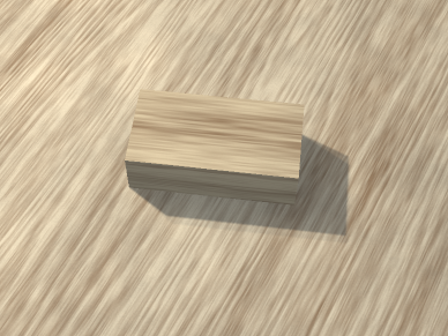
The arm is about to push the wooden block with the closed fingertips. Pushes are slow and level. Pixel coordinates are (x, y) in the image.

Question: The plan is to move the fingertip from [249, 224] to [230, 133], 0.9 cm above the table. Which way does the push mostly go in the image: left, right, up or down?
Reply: up

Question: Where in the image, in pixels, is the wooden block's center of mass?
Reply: [216, 146]

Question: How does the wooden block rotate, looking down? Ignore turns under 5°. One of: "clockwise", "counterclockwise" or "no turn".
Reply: counterclockwise
